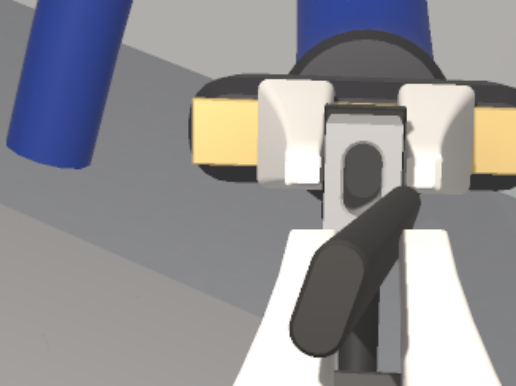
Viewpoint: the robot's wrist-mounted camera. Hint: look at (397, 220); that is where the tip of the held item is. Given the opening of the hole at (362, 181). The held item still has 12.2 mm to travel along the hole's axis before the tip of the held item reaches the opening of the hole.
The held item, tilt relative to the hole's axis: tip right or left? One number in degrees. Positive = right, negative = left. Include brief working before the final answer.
Tip at (397, 220)
50 mm back along its center line: (369, 252)
If it were straight, that would be at (405, 272)
The difference has a component of 36.8 px left
At about 7.5 px/mm, that's 36.8 / 7.5 = 4.9 mm
Its back end leans asin(4.9 / 50) = 6° that way, so its tip points right
Answer: 6
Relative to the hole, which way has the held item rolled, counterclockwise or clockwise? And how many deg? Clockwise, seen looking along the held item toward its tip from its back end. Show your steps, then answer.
Across its tip, its midline runs from (383, 215) to (410, 225)
Matched to the hole, that would run from (383, 219) to (411, 220)
So it's rolled about 18° clockwise
Answer: clockwise, 18°
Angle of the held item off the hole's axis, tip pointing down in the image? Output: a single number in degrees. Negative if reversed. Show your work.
Tip at (397, 220)
50 mm back along its center line: (369, 252)
If it were straight, that would be at (405, 272)
The difference has a component of 19.1 px up in the image
At about 7.39 px/mm, that's 19.1 / 7.39 = 2.6 mm
Its back end leans asin(2.6 / 50) = 3° that way, so its tip points down in the image
Answer: 3
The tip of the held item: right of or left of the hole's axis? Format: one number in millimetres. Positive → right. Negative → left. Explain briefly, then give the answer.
Tip at (397, 220), hole at (362, 181)
Gap along the axis ≈ 12.2 mm
Pushed straight in, it lands at (395, 210)
Its miss has a component of 33.4 px right
Scale that way ≈ 5.47 px/mm
Offset = 33.4 / 5.47 = 6.1 mm
Answer: 6.1
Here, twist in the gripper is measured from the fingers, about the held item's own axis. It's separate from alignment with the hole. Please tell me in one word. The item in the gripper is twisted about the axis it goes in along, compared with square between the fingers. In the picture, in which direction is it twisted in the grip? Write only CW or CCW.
CW
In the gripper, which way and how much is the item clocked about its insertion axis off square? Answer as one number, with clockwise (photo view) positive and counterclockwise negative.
20°
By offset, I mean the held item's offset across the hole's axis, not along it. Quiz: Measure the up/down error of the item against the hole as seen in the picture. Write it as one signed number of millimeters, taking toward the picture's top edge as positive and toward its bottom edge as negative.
-5.5 mm
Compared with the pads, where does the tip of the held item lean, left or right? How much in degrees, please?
right, 6°
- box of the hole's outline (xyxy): [343, 144, 382, 217]
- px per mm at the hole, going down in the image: 5.5
